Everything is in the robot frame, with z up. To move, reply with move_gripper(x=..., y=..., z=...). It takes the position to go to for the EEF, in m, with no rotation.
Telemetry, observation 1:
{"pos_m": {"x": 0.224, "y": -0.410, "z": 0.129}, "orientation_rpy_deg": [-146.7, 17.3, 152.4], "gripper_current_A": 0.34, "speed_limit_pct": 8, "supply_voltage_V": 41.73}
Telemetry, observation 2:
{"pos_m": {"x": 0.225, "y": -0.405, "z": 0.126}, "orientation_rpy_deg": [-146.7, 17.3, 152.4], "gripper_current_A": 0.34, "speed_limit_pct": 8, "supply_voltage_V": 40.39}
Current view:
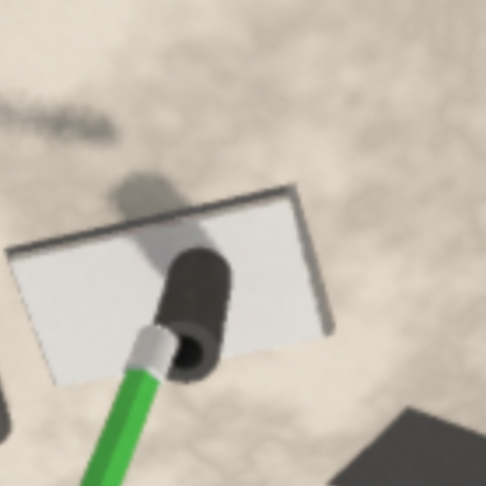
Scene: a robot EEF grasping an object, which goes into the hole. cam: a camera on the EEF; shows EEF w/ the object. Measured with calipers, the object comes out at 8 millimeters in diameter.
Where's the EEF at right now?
{"x": 0.225, "y": -0.405, "z": 0.126}
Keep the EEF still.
move_gripper(x=0.225, y=-0.405, z=0.126)
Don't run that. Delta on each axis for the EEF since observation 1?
{"x": 0.001, "y": 0.005, "z": -0.003}
